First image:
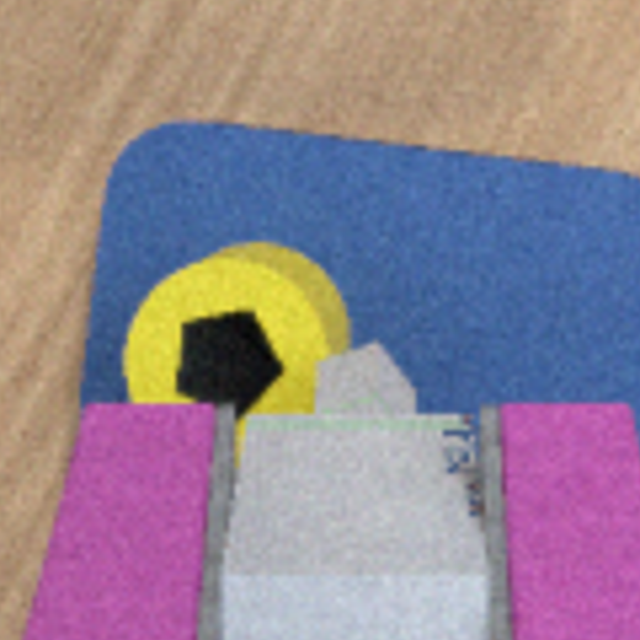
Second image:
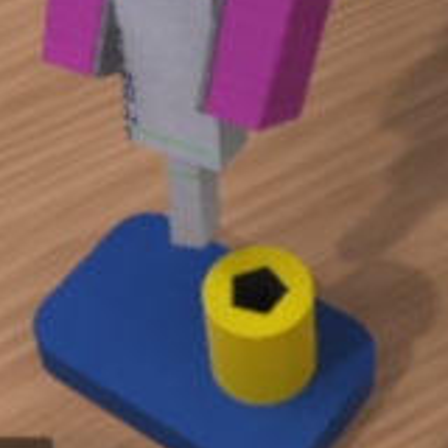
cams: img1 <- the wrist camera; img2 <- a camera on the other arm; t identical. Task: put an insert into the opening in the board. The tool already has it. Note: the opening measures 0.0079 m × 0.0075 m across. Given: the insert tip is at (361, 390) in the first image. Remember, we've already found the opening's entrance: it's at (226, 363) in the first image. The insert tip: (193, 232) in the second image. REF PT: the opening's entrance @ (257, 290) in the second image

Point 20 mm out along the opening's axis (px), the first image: (179, 402)
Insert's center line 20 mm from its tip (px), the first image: (358, 498)
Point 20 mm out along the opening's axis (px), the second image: (249, 190)
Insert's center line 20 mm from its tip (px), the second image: (184, 106)
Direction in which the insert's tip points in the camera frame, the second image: [0.02, 0.83, 0.55]
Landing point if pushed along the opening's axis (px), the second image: (196, 256)
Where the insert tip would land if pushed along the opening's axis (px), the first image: (368, 380)
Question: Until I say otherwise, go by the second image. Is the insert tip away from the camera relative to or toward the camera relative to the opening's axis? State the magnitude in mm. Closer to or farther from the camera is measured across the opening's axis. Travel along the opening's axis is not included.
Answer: Away, 6 mm
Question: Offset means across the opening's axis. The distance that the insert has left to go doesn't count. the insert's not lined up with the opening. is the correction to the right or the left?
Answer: to the right
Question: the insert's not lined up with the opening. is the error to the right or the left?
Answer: to the left
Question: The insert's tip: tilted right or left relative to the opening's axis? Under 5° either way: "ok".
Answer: ok
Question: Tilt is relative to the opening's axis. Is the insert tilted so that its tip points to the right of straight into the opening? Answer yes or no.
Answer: no
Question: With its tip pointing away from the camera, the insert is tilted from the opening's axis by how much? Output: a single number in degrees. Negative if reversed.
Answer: -11.2
